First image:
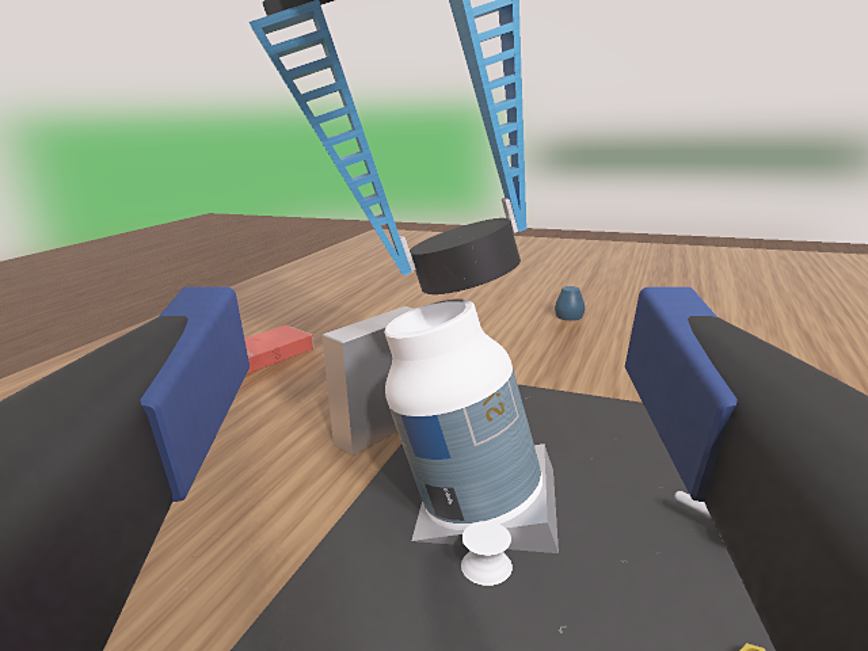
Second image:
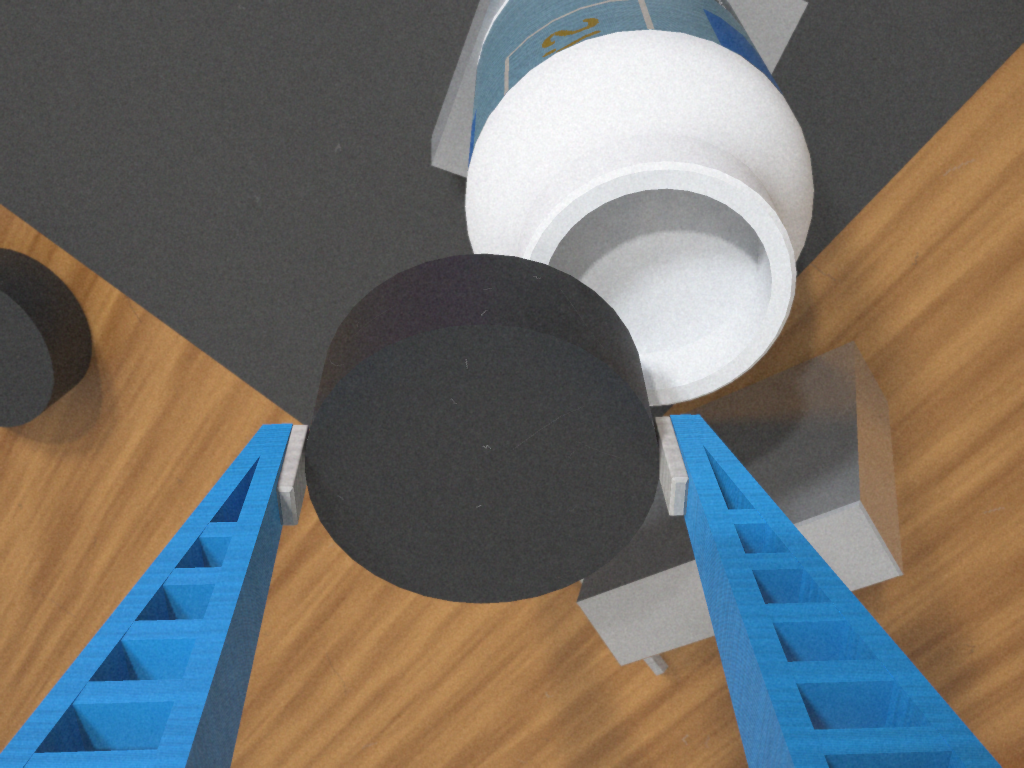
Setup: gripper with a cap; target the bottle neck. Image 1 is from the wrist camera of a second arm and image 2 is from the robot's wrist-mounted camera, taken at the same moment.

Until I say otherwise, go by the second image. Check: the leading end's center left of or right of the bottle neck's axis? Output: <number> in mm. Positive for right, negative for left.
-28.1
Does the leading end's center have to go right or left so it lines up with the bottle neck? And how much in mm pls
right, 28.1 mm
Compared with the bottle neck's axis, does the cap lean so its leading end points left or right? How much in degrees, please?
left, 1.2 degrees
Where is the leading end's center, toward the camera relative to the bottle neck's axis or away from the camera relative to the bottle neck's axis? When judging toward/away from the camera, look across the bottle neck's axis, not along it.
away
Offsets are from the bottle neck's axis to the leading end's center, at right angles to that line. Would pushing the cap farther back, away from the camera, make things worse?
Yes
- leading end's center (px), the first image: (470, 274)
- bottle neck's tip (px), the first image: (428, 316)
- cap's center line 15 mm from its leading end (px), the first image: (461, 245)
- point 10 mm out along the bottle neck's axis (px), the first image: (422, 296)
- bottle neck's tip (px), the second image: (656, 294)
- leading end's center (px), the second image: (483, 395)
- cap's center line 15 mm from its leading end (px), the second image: (483, 455)
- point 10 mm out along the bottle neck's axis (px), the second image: (663, 327)
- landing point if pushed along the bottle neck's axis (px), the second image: (484, 364)
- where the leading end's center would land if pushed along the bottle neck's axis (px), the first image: (475, 292)
